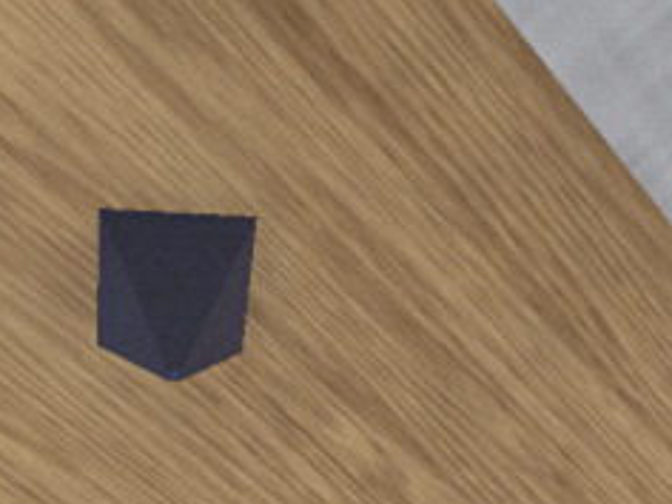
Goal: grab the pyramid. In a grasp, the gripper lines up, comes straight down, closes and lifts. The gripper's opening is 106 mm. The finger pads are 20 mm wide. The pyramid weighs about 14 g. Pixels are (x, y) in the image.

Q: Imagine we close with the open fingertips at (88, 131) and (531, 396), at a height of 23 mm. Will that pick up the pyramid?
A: No.
